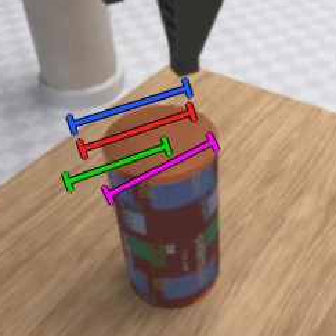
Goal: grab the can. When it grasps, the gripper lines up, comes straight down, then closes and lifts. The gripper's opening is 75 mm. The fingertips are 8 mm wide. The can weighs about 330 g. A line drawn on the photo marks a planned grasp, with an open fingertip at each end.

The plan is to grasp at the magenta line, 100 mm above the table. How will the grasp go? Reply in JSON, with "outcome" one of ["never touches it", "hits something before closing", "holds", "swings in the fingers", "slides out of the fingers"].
{"outcome": "holds"}
